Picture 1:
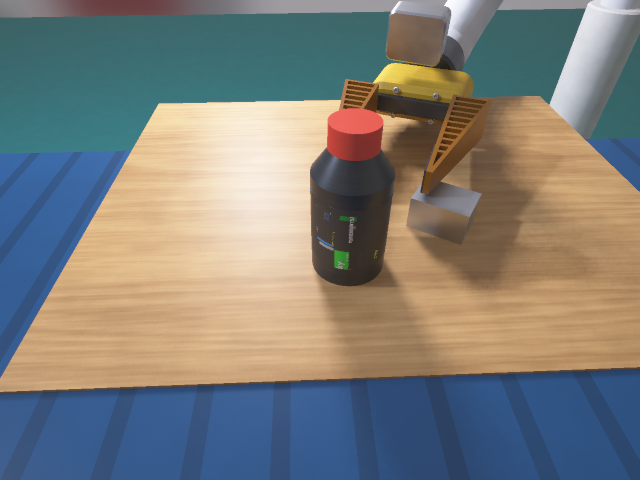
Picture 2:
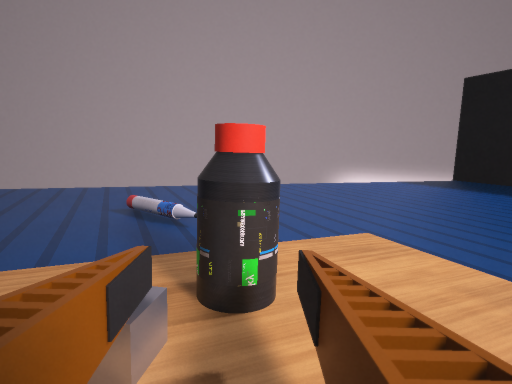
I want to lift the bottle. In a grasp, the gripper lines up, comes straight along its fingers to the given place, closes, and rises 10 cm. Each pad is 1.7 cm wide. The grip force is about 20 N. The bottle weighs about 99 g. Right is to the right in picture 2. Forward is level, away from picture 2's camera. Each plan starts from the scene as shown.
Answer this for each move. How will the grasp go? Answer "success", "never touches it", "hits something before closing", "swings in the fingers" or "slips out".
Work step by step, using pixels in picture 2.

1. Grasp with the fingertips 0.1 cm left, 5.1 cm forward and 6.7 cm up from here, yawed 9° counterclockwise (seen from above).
Open fingertips: (178, 113) and (288, 118)
Their height above the table: 10.2 cm
Way in: clear.
The fingers overlap it by 1.2 cm from their tips.
Width at the pads: 2.7 cm
Once gripped, the pads press on it about 10° from head-on.
Weight: about 99 g
Center of mass: (238, 223)
The pads can hold that.
Answer: success

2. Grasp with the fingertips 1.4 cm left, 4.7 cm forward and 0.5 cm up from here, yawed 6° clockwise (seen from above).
Open fingertips: (156, 224) and (261, 229)
Their height above the table: 4.1 cm
Way in: a finger hits the bottle at (259, 250).
Answer: hits something before closing
